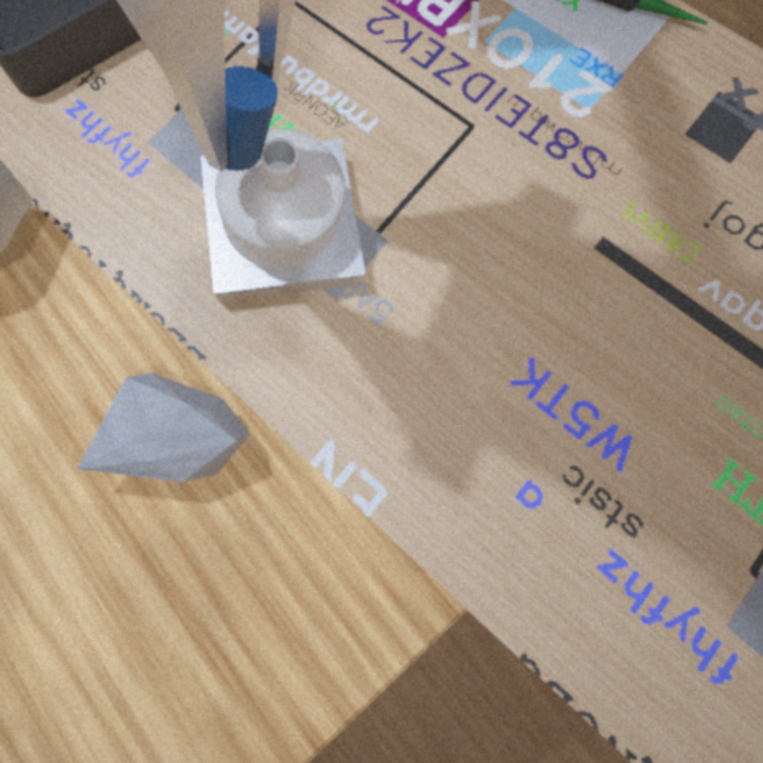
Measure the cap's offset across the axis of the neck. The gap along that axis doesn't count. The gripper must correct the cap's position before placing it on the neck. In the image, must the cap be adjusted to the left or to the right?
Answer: To the right

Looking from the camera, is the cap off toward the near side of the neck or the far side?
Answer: Far side

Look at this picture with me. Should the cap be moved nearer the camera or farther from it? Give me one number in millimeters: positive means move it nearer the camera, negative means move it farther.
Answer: +2 mm

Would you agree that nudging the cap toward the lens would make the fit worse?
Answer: No

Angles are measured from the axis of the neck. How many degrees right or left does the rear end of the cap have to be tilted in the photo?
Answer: 14.2° left.

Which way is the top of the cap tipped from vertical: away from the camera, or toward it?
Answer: away

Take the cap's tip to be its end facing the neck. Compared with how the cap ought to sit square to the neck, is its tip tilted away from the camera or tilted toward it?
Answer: Toward it

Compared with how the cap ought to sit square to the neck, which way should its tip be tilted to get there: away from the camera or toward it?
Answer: Away from the camera
